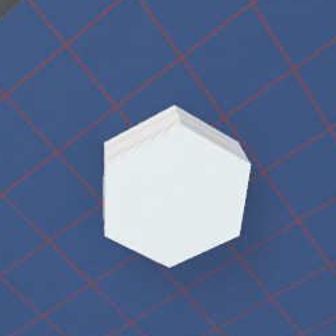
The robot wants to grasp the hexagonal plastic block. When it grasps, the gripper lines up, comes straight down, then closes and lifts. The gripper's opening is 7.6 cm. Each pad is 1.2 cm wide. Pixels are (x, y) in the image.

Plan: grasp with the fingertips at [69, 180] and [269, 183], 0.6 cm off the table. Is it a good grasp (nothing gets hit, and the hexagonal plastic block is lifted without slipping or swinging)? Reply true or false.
true
